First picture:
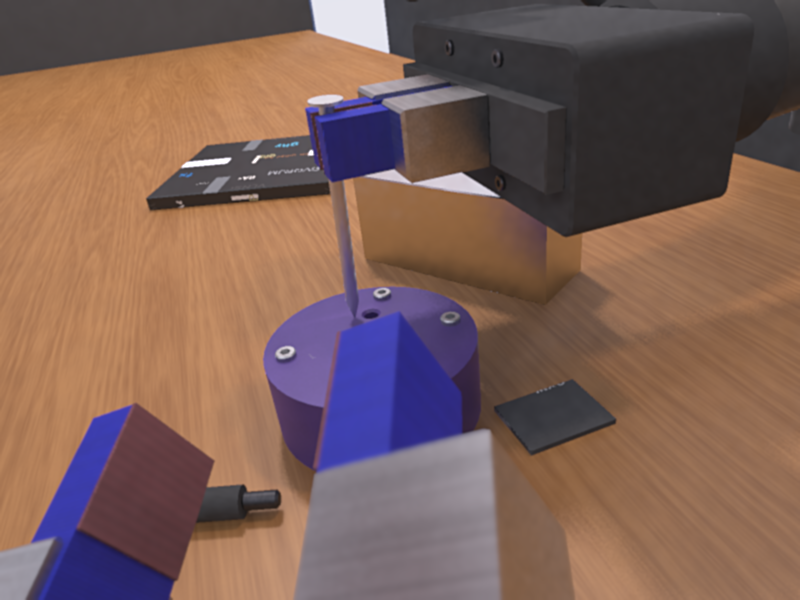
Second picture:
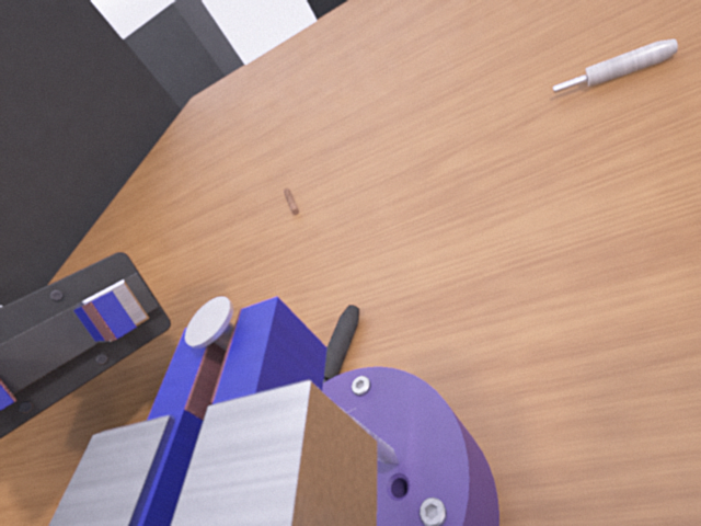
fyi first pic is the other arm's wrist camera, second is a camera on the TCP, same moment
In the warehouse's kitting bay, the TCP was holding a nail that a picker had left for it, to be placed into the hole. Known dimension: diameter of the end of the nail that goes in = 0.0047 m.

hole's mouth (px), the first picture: (371, 313)
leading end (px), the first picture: (354, 317)
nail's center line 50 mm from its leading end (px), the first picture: (336, 185)
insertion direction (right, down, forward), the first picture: [0.11, 0.86, 0.49]
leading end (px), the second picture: (398, 463)
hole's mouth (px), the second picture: (398, 486)
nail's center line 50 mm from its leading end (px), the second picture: (294, 385)
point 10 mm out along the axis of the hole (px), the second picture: (382, 473)
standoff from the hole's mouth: 0.2 mm
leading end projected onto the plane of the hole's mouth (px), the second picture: (398, 463)
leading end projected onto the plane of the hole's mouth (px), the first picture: (354, 317)

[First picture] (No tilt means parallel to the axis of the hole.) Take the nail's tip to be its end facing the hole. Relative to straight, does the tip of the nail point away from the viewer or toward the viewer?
away

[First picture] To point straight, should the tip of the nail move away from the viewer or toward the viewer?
toward

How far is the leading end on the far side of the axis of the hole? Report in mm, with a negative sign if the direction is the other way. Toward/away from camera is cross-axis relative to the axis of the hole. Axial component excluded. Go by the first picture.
-0.8

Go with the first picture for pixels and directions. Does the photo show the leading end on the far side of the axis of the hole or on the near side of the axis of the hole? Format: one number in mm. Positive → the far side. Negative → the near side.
-0.8

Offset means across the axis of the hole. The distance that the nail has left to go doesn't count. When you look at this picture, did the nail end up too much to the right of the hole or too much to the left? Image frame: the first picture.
left

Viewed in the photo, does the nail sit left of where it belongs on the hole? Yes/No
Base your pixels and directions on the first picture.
Yes

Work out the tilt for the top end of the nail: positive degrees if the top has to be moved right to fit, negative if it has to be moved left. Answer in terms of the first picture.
-1.6°

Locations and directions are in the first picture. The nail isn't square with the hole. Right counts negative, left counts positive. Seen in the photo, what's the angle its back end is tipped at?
-1.6°

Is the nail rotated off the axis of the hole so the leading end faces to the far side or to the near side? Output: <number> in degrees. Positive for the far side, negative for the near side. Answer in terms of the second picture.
-1.2

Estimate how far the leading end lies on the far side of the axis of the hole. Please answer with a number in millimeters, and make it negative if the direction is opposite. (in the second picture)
3.7

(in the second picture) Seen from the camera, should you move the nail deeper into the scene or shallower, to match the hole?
Shallower
